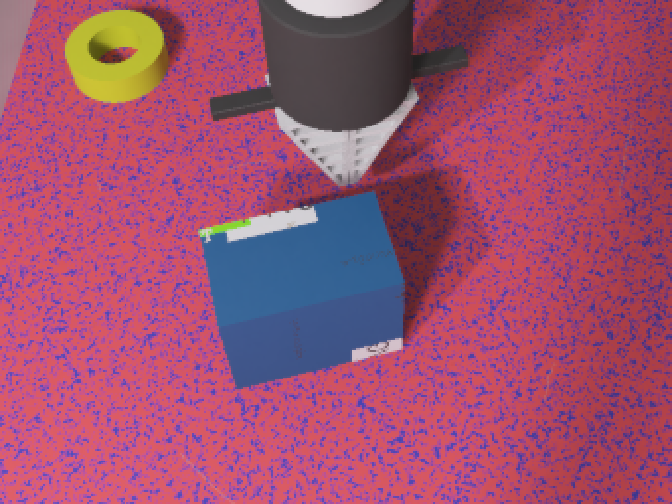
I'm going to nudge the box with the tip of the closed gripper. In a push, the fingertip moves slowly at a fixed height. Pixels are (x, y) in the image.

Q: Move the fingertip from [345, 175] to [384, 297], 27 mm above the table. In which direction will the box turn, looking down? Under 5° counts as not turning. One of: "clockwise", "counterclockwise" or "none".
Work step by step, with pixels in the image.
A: In the image, it goes mostly down.
The center of mass is at [304, 292]. Projected to the push's height, it's at [305, 298].
The push's line passes right of the center of mass.
Pushing down, right of the center of mass, turns it clockwise.
Answer: clockwise
